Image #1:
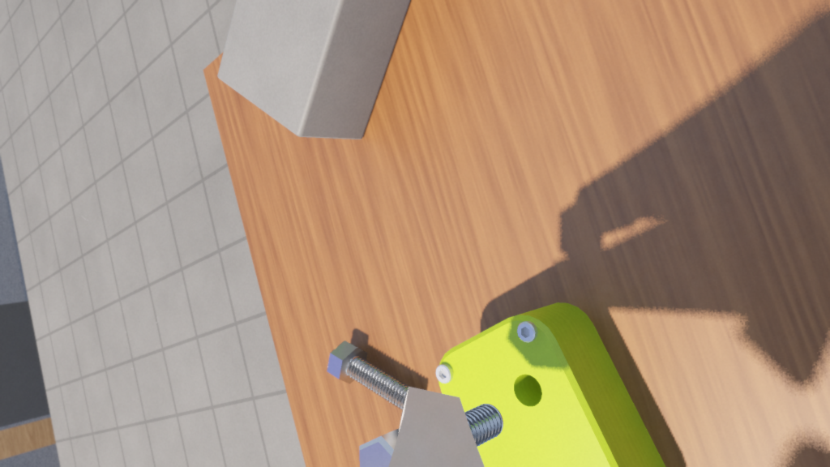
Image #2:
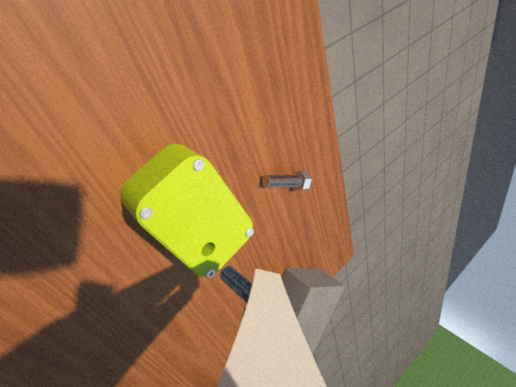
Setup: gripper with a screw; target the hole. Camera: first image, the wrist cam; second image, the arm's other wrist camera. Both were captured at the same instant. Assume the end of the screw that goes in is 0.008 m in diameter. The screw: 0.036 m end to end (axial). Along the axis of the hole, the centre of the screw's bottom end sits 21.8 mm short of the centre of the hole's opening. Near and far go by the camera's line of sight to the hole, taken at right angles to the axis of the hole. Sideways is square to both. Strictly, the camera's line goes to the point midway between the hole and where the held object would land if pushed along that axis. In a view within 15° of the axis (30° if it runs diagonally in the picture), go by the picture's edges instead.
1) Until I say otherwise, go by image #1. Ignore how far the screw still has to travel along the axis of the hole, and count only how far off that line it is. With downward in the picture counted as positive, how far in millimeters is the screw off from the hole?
+2 mm

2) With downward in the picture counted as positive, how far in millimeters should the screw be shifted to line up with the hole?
-2 mm

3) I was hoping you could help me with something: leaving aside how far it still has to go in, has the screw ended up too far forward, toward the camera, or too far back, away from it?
forward

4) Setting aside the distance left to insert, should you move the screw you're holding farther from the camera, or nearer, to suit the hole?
Farther
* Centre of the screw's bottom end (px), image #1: (490, 419)
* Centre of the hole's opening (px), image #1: (527, 390)
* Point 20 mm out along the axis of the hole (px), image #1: (483, 411)
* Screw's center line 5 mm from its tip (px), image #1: (477, 426)
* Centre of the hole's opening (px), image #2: (208, 249)
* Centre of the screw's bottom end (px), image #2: (226, 272)
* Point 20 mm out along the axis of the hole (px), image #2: (229, 269)
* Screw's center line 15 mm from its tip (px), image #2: (245, 289)
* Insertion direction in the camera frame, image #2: [-0.62, -0.37, 0.70]
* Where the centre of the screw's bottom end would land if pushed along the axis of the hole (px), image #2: (203, 250)
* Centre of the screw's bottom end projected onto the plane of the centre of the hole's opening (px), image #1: (538, 395)

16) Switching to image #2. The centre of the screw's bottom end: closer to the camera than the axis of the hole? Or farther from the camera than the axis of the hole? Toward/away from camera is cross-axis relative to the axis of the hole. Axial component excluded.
Closer

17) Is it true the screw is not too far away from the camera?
Yes

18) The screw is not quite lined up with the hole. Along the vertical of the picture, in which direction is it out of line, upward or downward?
Downward

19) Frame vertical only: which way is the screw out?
Toward the bottom
